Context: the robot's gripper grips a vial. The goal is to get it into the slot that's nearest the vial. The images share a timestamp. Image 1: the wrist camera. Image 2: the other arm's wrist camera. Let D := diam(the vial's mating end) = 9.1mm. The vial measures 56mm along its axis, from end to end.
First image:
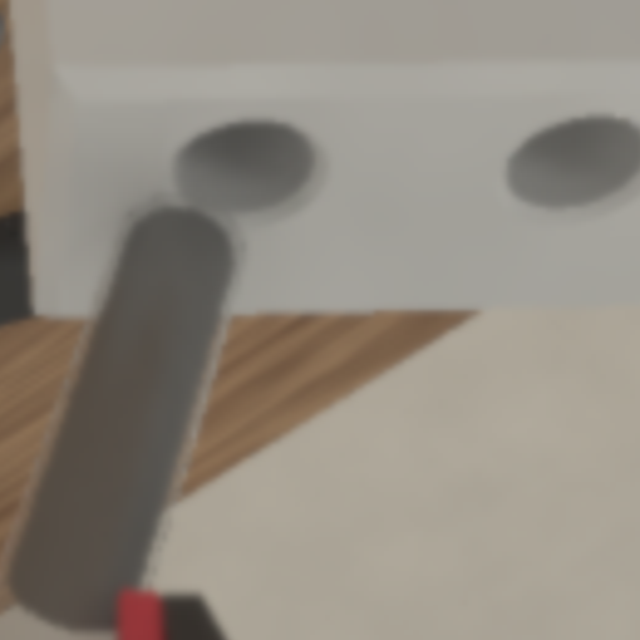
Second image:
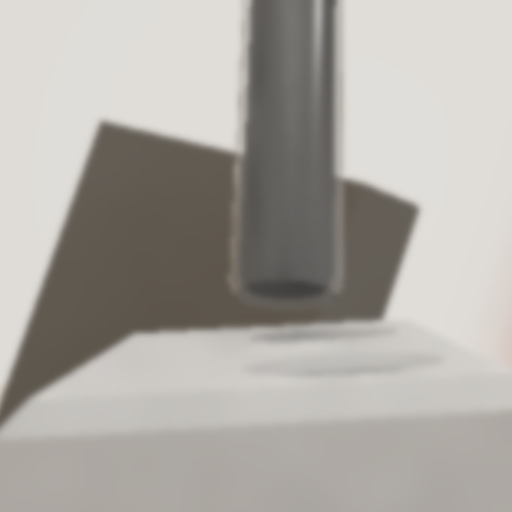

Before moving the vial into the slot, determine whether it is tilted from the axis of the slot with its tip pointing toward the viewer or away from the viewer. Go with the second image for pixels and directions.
Toward
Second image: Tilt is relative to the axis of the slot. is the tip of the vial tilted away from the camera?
no
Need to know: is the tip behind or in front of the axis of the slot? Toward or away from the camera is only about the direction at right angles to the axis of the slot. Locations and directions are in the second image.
Behind
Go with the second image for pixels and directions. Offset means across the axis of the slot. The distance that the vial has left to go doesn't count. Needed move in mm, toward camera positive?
4.1 mm
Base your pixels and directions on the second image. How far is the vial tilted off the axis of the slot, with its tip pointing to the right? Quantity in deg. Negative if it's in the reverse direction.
-3.6
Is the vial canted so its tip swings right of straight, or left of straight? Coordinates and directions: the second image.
Left
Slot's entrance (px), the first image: [245, 177]
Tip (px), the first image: [186, 235]
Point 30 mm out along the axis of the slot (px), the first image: [310, 555]
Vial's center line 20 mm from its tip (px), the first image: [115, 454]
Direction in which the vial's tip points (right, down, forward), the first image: [0.28, -0.68, 0.68]
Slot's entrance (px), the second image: [323, 334]
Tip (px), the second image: [285, 295]
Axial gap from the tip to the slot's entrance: 2.9 mm
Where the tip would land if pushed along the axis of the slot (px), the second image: [287, 332]
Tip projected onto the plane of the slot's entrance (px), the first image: [181, 203]
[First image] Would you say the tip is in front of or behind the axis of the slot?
Behind
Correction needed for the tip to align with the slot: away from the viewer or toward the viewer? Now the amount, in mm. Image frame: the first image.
1.8 mm toward
